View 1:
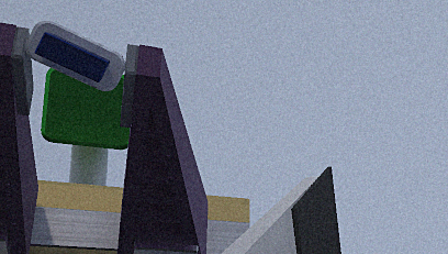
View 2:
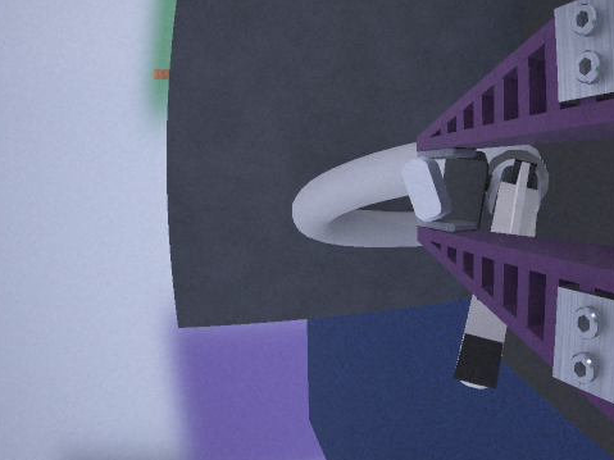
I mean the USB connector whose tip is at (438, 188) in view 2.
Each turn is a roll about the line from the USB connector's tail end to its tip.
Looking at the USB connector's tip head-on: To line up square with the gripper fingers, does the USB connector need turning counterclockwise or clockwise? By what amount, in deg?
19° counterclockwise

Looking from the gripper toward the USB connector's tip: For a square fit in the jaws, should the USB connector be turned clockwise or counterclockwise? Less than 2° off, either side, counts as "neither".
clockwise
